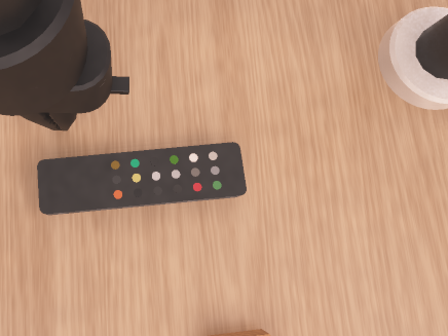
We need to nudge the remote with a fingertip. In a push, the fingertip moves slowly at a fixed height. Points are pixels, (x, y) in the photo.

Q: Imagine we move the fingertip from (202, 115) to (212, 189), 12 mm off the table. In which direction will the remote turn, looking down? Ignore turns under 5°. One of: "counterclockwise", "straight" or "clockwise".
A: clockwise
